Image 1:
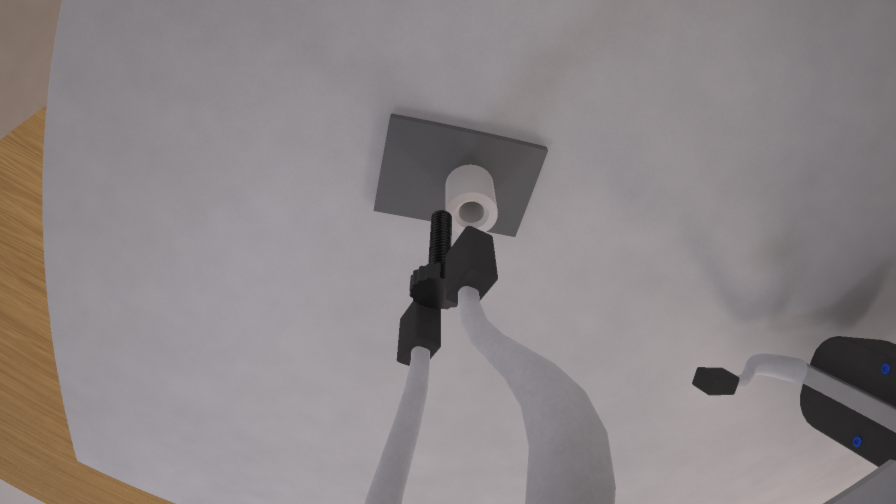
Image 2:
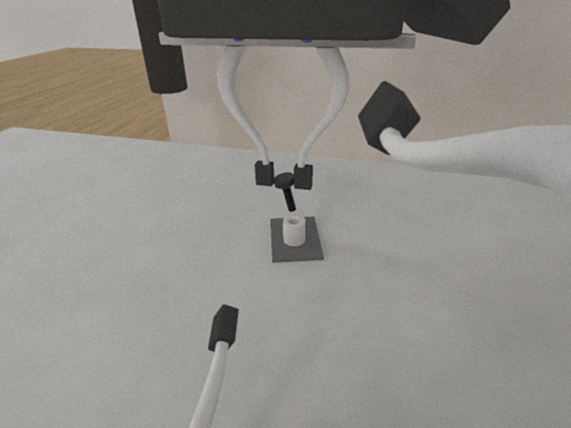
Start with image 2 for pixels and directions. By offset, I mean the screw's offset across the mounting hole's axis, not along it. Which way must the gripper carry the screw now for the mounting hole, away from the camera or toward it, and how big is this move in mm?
Toward the camera, 8.6 mm.

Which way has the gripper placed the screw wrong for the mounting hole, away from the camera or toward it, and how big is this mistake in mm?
Away from the camera, 8.6 mm.

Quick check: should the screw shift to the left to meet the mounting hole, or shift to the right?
It should shift to the right.

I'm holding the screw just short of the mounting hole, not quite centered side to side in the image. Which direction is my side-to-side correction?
Rightward.

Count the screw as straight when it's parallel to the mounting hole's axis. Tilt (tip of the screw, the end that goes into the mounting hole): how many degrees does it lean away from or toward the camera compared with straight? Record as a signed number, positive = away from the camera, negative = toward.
2.3°

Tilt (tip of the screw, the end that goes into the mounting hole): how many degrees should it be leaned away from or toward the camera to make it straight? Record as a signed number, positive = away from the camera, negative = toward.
-2.3°

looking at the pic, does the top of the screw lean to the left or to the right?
left

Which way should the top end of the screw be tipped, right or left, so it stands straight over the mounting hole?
It should be tipped right.

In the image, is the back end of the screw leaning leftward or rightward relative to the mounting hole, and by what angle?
Leftward, 12.3°
